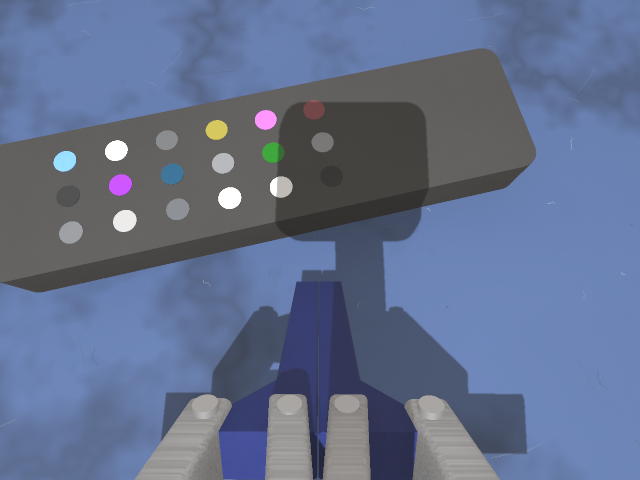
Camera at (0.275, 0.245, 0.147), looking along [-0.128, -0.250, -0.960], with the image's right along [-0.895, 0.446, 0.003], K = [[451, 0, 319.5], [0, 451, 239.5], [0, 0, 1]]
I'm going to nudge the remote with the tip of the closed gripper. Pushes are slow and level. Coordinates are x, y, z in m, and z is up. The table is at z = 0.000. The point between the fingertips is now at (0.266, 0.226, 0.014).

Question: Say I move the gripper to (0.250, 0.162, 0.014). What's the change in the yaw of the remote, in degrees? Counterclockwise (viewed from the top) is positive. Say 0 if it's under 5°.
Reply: 19

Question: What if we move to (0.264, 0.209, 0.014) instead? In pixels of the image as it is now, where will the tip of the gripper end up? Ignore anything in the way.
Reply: (299, 245)

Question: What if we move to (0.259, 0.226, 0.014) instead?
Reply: (338, 290)

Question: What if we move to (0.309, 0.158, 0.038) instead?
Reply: (63, 130)

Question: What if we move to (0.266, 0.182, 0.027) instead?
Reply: (251, 156)

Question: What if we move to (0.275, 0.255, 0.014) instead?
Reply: (334, 409)
